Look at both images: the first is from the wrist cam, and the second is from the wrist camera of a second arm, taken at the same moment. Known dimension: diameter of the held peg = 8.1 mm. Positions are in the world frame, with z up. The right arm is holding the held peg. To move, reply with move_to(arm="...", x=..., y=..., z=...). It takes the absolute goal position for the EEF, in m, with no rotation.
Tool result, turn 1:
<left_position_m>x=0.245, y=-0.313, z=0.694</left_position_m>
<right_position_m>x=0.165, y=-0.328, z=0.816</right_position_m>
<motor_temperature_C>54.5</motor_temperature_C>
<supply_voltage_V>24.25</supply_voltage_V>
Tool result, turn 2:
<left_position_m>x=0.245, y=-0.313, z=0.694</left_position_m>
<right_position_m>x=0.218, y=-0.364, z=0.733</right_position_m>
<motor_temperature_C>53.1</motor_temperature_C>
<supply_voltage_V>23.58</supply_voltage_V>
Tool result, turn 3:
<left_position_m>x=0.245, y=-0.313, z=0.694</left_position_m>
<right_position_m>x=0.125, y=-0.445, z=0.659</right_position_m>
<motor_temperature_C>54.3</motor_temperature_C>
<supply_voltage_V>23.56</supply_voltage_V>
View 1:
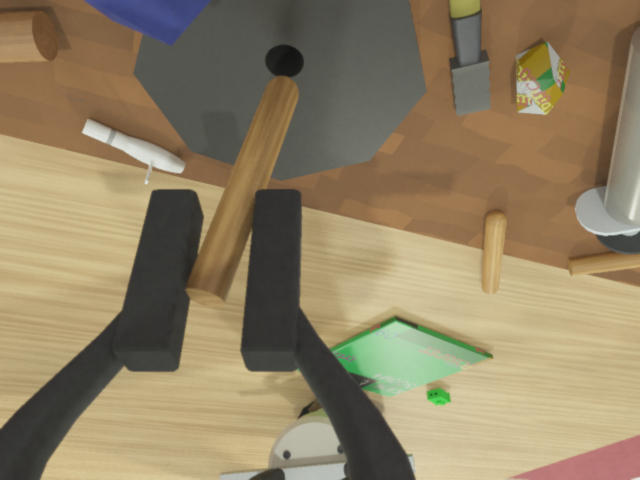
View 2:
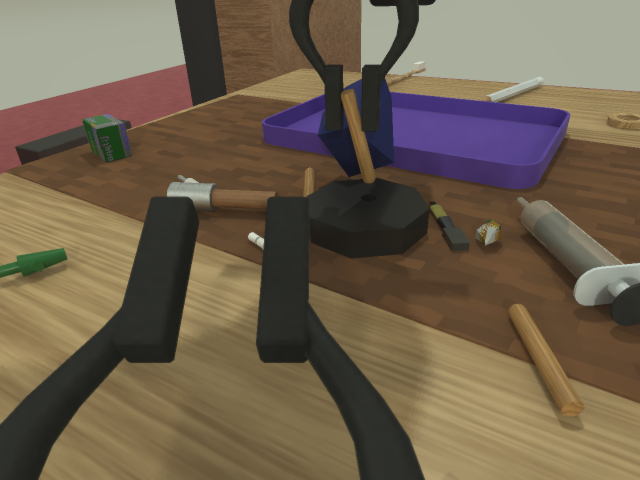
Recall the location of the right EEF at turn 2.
x=0.218, y=-0.364, z=0.733

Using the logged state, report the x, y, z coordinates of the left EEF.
x=0.245, y=-0.313, z=0.694
